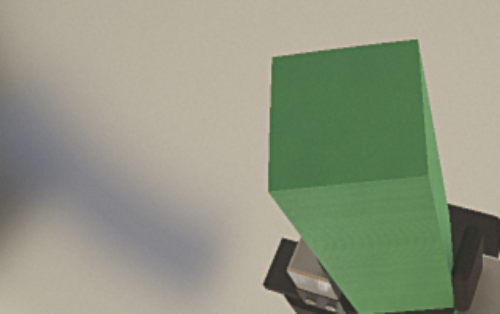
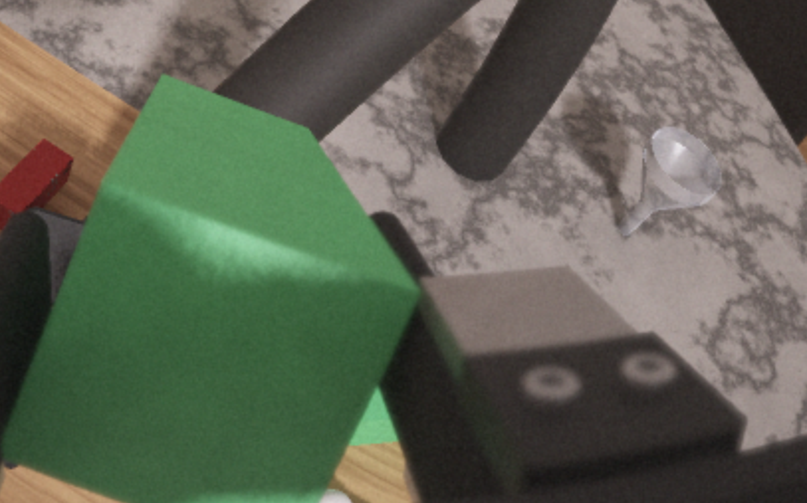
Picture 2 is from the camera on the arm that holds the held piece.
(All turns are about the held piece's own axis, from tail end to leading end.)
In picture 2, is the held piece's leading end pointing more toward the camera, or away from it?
away
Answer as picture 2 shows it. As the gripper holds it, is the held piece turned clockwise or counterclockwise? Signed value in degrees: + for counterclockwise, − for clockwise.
-21.0
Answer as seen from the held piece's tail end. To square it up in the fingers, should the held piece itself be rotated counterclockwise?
yes
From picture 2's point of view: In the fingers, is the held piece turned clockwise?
yes
